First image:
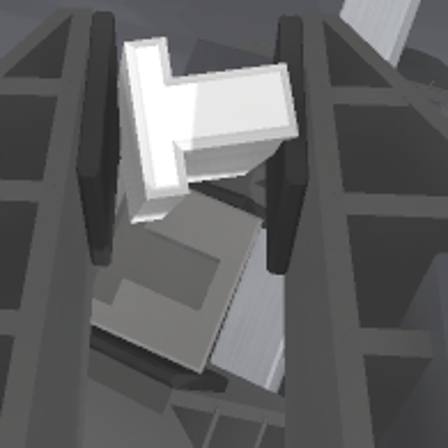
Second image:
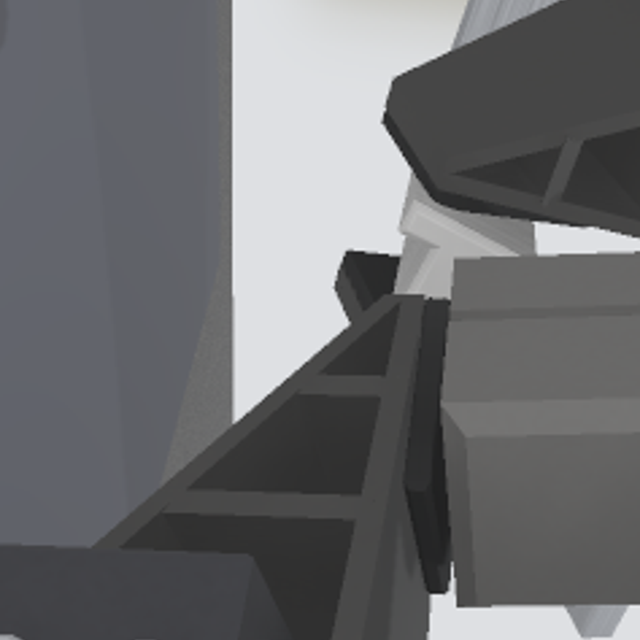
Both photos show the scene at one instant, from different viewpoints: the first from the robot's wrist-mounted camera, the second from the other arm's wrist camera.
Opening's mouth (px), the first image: (156, 262)
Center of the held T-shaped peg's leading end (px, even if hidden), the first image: (180, 156)
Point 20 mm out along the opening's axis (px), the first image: (150, 250)
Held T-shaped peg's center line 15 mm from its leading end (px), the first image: (196, 134)
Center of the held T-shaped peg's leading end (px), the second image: (444, 293)
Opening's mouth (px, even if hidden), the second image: (566, 349)
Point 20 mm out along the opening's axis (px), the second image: (559, 249)
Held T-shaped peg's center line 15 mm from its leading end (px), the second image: (449, 240)
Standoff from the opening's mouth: 8.0 mm
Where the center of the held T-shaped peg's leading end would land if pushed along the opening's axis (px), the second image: (439, 336)
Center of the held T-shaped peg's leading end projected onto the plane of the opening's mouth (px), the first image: (180, 167)
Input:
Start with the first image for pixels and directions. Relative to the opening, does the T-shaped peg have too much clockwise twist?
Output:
No.
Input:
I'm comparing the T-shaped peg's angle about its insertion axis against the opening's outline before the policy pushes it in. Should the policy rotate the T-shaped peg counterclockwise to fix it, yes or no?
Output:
No.
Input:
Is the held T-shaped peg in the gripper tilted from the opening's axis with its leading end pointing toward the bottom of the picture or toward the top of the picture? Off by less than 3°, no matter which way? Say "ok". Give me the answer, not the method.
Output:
ok
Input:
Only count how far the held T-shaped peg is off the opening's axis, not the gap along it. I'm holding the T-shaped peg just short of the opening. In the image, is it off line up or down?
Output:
up
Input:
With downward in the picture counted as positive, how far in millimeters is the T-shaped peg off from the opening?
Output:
-10.7 mm
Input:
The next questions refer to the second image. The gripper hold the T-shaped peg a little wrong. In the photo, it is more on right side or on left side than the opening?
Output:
Left side
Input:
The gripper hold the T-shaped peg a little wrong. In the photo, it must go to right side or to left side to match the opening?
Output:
Right side
